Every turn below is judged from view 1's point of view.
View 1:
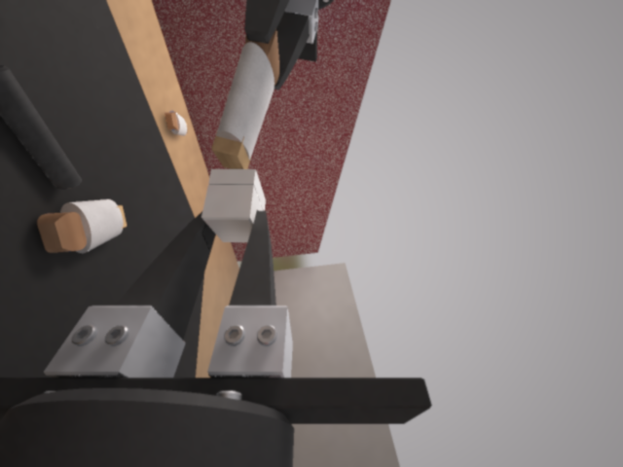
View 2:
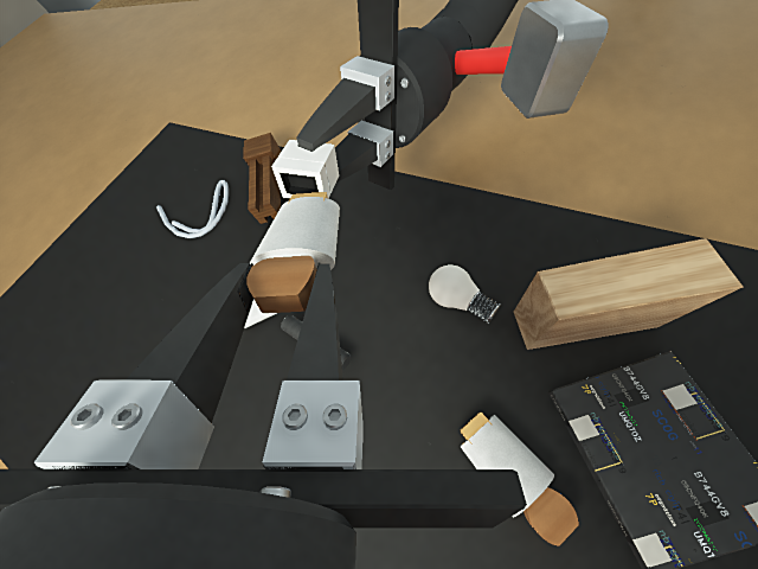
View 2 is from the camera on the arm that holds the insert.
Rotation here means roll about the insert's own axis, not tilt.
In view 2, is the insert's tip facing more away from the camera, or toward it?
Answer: away
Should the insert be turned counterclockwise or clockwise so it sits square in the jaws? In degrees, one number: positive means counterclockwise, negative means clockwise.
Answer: +5
